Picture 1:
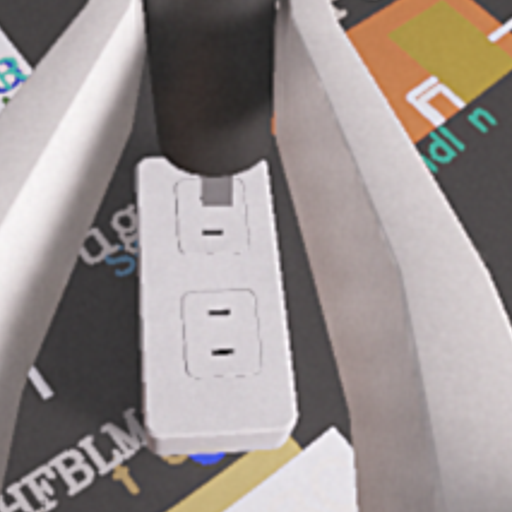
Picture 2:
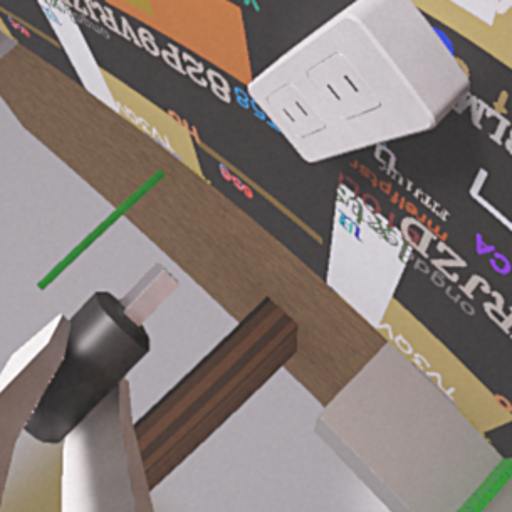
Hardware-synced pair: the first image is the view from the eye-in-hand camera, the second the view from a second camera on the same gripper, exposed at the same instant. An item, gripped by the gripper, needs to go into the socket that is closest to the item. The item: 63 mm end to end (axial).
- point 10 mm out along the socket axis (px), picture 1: (223,319)
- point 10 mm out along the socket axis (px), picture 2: (323,104)
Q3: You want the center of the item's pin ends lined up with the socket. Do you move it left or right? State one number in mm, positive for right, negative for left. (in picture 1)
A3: 5.0
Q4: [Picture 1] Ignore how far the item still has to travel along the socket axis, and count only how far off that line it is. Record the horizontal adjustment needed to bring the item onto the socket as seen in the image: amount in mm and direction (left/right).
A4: 5.0 mm right
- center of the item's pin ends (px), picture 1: (219,180)
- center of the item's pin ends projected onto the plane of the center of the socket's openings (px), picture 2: (353,99)
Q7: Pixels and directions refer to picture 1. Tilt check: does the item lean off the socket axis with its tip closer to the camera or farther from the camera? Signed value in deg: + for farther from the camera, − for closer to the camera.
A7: -6
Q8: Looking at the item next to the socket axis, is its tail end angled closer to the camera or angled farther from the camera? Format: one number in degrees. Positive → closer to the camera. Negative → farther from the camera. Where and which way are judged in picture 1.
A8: -6
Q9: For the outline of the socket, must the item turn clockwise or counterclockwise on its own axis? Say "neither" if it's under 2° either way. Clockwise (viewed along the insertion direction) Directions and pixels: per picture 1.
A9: counterclockwise
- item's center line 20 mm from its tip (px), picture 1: (216,113)
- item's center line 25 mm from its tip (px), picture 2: (111,330)
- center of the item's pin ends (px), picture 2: (168,271)
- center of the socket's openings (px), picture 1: (221,332)
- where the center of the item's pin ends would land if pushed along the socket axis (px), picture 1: (203,335)
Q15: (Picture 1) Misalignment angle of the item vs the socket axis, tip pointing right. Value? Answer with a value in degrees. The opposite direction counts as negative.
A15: 5
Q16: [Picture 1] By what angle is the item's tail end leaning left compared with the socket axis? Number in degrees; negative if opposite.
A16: 5
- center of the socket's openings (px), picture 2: (342,88)
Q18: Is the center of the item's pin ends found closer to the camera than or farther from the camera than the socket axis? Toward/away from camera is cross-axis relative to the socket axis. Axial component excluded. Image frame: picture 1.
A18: closer
